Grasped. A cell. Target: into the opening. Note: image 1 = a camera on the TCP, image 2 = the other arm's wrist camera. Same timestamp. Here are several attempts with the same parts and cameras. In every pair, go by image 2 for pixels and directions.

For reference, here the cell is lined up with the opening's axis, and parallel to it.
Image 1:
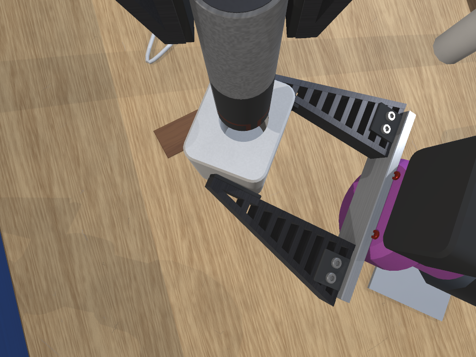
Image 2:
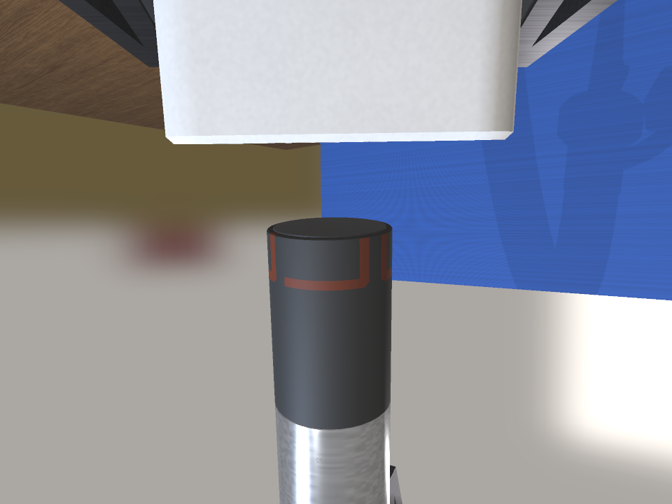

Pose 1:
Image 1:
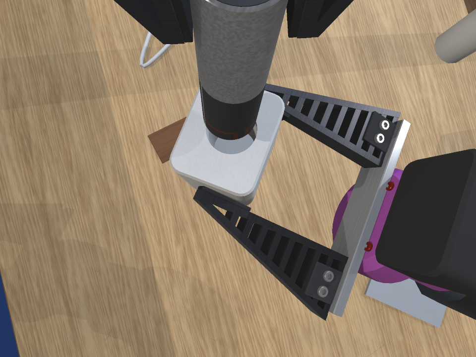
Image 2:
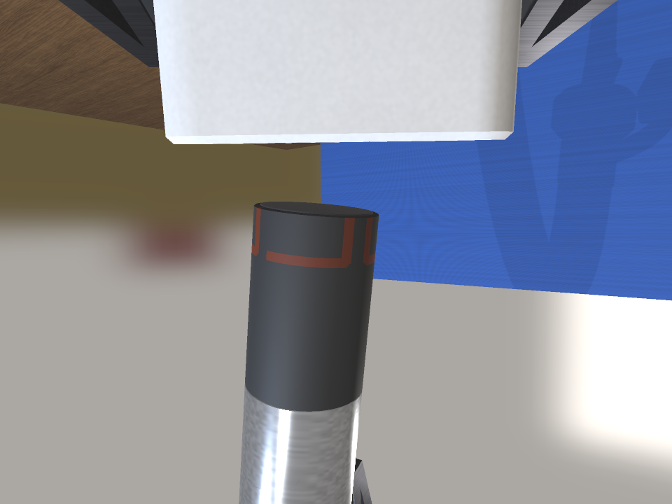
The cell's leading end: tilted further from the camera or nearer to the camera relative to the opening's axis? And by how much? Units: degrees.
3 deg further
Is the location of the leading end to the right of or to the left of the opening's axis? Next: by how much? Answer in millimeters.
2.0 mm left
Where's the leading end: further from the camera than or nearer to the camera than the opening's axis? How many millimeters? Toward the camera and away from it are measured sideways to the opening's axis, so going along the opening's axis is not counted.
1.1 mm further
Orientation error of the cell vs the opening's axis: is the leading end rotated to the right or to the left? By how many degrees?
6 deg right

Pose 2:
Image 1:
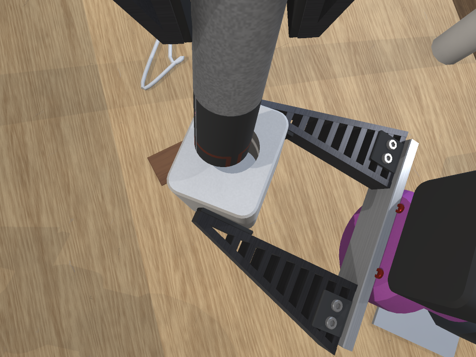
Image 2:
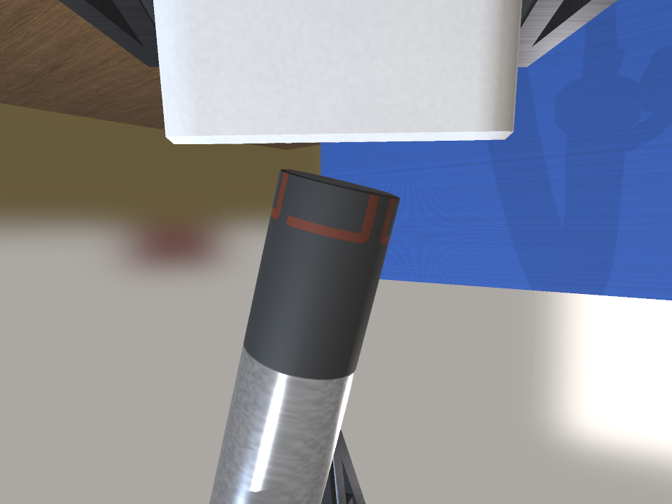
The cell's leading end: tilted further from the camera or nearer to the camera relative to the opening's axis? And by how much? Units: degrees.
2 deg further
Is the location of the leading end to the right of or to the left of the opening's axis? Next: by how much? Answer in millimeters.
2.0 mm right
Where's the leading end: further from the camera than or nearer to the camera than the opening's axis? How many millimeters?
3.1 mm further
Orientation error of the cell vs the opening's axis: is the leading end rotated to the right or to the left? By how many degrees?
14 deg right

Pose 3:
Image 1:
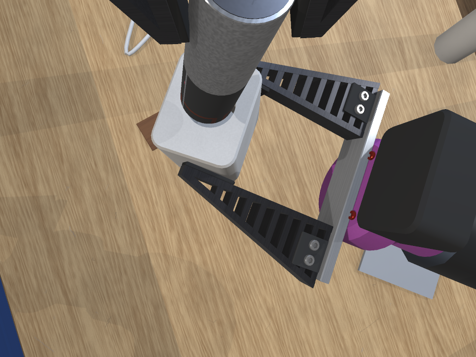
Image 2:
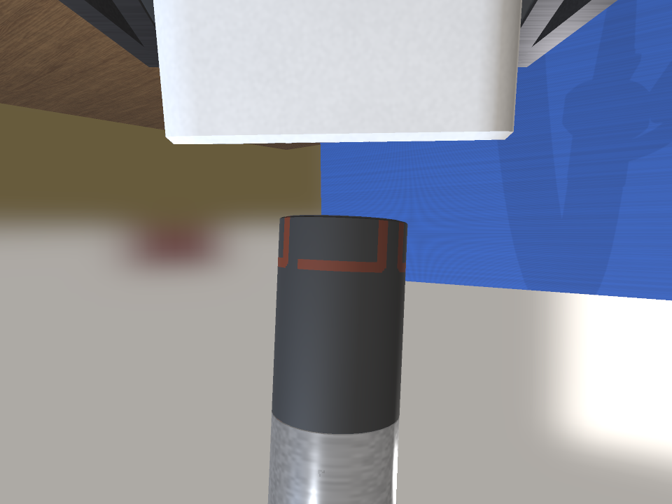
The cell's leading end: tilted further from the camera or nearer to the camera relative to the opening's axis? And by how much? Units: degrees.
13 deg further
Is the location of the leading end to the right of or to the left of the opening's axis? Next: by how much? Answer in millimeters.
2.3 mm right
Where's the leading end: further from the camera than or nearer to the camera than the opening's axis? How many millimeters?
1.1 mm nearer
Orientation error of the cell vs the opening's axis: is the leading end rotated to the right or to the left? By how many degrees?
3 deg right

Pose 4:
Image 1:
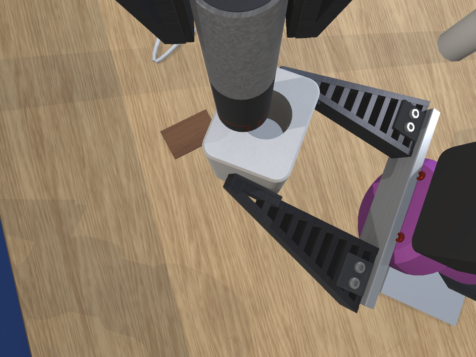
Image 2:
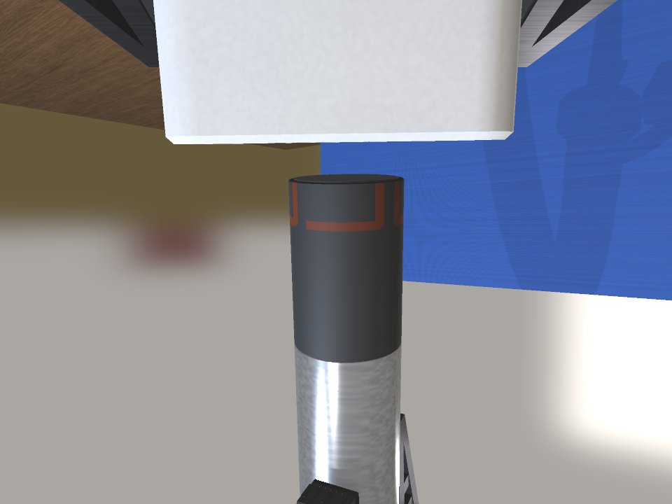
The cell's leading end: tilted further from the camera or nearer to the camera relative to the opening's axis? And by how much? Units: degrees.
0 deg
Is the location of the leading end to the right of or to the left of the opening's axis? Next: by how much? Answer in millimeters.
3.0 mm right
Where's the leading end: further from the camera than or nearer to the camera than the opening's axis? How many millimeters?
8.7 mm further
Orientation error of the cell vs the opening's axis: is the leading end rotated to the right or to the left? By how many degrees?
0 deg

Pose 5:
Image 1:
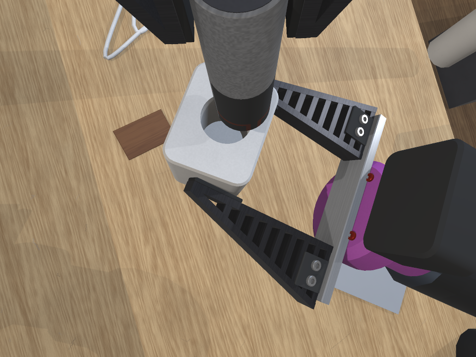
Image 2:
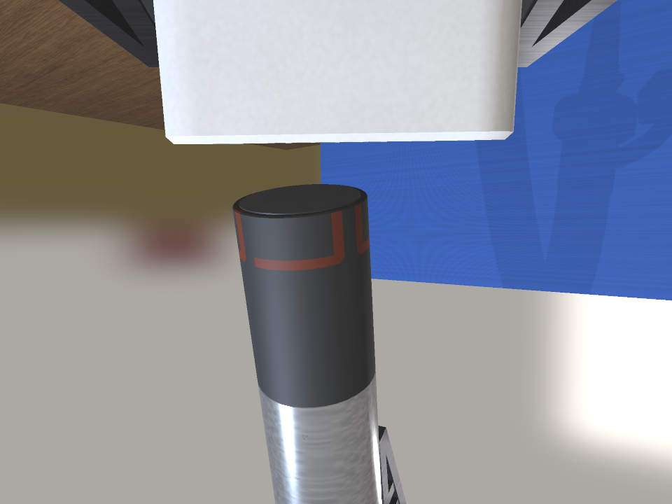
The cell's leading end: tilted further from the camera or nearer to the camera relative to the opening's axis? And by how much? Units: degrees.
7 deg nearer
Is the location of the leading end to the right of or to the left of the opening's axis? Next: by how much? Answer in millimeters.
4.7 mm left
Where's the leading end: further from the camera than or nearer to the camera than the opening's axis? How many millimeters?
4.4 mm nearer
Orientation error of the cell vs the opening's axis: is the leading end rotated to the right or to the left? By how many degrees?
3 deg left
